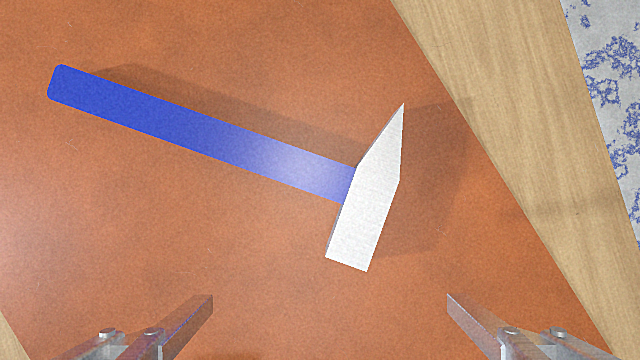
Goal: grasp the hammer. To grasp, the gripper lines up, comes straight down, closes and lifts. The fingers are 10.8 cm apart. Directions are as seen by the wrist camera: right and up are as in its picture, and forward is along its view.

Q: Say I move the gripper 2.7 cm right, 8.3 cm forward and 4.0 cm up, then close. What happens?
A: It's held firmly, and lifts cleanly.

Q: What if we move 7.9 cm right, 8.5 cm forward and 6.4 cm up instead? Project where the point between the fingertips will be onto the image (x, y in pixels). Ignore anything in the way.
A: (435, 170)

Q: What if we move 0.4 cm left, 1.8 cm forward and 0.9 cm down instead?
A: (321, 308)

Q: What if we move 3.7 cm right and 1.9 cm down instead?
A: (408, 344)

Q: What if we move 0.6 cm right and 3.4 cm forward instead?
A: (338, 280)
